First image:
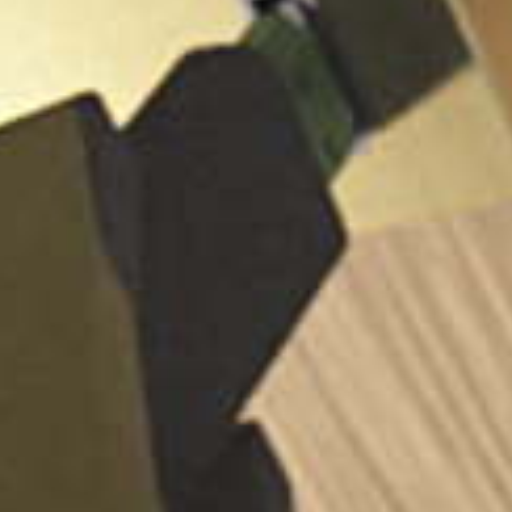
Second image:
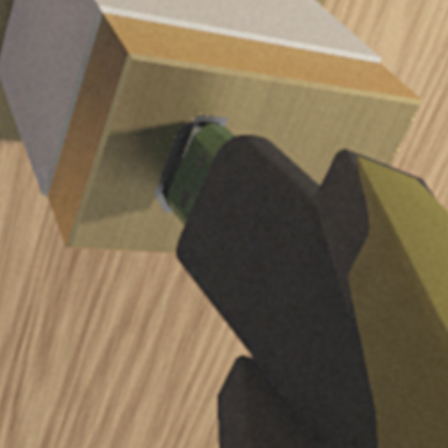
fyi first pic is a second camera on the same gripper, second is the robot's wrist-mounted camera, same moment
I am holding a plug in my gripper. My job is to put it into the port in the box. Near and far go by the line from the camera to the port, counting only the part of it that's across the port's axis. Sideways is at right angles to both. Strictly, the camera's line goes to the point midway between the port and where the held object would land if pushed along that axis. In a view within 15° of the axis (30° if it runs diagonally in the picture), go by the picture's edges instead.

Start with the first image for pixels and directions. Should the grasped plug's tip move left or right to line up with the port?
left
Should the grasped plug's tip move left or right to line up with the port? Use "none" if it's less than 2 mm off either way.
none
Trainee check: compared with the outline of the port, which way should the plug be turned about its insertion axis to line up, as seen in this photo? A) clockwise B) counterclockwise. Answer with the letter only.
B
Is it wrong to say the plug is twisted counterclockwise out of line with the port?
Yes
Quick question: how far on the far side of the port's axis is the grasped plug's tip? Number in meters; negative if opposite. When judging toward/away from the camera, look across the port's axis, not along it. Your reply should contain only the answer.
0.000
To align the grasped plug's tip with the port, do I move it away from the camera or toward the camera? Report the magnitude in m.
0.000 m
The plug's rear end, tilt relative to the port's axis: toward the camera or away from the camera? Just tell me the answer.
away
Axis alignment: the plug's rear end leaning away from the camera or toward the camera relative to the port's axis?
away
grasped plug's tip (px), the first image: [312, 88]
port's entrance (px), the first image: [312, 68]
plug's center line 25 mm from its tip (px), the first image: [171, 282]
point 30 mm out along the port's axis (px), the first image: [163, 268]
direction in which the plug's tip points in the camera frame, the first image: [0.44, -0.57, 0.69]
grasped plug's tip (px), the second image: [192, 167]
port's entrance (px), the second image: [187, 164]
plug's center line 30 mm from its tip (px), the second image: [312, 296]
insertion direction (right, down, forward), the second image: [-0.34, -0.51, 0.79]
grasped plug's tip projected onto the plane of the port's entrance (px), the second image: [187, 159]
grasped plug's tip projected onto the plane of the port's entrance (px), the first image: [321, 76]
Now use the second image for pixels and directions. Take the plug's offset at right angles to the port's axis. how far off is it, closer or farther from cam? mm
closer, 1 mm
